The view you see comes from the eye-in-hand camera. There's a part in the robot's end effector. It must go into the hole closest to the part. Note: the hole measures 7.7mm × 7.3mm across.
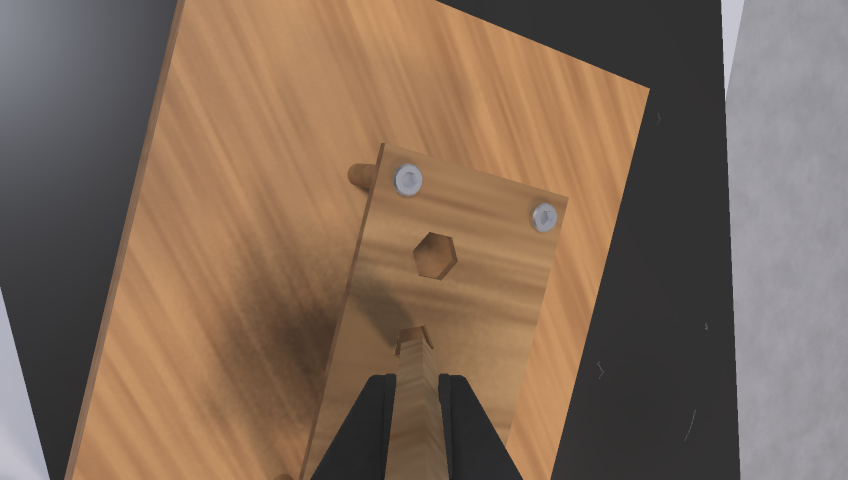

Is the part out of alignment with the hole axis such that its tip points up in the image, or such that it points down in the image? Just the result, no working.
down
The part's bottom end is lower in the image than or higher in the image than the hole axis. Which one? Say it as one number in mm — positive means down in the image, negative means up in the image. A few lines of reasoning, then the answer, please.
Tip at (416, 354), hole at (413, 344)
Gap along the axis ≈ 3.9 mm
Pushed straight in, it lands at (408, 348)
Its miss has a component of 3.2 px down in the image
Scale that way ≈ 5.07 px/mm
Offset = 3.2 / 5.07 = 0.6 mm
Answer: 0.6
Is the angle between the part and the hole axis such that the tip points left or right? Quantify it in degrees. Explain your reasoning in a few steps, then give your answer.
Tip at (416, 354)
50 mm back along its center line: (414, 457)
If it were straight, that would be at (584, 472)
The difference has a component of 154.4 px left
At about 7.78 px/mm, that's 154.4 / 7.78 = 19.8 mm
Its tail end leans asin(19.8 / 50) = 23° that way, so its tip points right
Answer: right, 23°
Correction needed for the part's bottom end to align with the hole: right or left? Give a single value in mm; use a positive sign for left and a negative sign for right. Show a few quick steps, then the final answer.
Tip at (416, 354), hole at (413, 344)
Gap along the axis ≈ 3.9 mm
Pushed straight in, it lands at (408, 348)
Its miss has a component of 5.4 px left
Scale that way ≈ 4.86 px/mm
Offset = 5.4 / 4.86 = 1.1 mm
Answer: -1.1
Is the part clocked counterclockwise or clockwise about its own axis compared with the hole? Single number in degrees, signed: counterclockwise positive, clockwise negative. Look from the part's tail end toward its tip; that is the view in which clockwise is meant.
14
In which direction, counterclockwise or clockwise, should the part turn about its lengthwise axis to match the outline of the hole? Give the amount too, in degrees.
clockwise, 14°
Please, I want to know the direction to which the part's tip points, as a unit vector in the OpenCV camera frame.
[-0.01, -0.06, 1.00]
